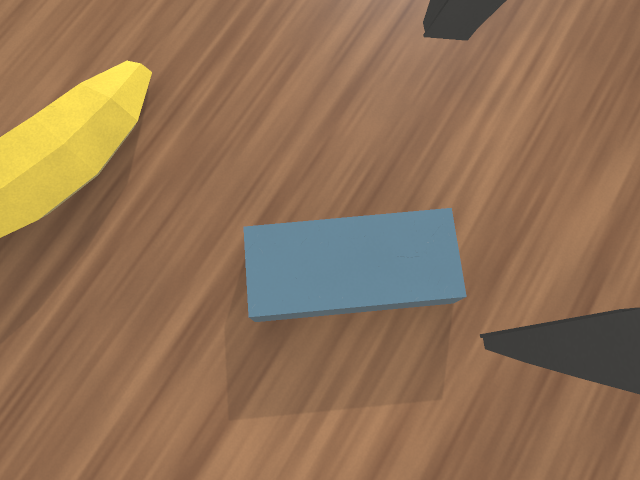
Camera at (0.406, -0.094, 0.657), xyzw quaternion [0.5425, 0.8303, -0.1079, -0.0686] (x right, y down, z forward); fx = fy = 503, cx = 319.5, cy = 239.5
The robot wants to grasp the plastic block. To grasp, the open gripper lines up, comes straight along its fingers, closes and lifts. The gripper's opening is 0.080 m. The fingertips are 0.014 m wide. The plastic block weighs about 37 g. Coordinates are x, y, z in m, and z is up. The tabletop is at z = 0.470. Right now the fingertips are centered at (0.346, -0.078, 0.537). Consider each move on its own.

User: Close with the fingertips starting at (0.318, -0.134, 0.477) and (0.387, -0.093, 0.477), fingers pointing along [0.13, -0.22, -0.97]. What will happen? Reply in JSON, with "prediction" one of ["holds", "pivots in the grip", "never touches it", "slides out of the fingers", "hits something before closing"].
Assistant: {"prediction": "holds"}

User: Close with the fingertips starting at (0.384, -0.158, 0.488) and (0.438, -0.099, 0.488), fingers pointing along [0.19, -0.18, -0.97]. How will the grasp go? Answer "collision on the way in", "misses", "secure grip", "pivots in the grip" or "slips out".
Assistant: misses

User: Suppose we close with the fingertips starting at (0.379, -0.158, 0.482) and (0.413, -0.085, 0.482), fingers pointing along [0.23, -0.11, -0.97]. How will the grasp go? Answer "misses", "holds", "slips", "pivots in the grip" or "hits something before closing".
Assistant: slips

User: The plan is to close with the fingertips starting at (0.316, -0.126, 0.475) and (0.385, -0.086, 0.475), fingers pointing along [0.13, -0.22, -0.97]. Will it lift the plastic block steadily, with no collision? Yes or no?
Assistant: Yes

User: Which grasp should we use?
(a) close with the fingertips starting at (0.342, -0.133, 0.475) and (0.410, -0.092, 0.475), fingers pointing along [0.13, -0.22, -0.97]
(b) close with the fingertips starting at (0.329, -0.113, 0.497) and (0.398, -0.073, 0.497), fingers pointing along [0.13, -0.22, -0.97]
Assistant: (a)
